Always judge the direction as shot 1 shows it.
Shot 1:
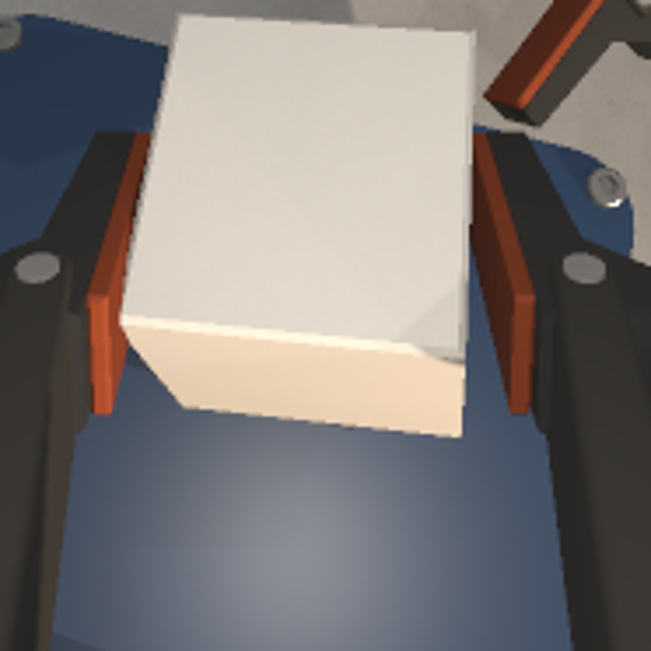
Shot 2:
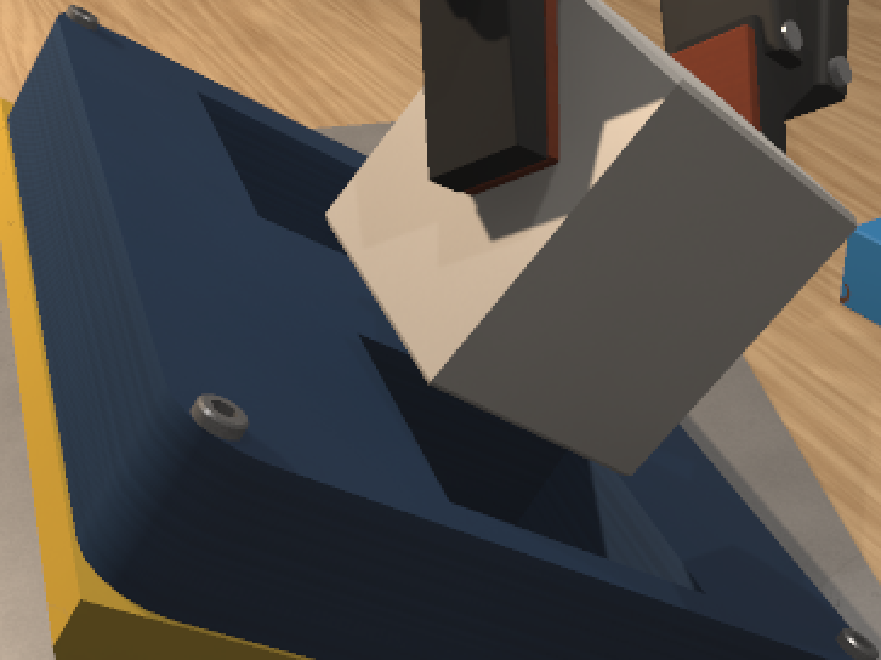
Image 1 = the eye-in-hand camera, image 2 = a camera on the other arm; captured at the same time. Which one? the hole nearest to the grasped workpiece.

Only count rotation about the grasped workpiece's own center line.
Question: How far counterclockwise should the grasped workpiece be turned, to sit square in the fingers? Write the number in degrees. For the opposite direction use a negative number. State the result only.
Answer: +7
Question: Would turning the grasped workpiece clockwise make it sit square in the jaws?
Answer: no
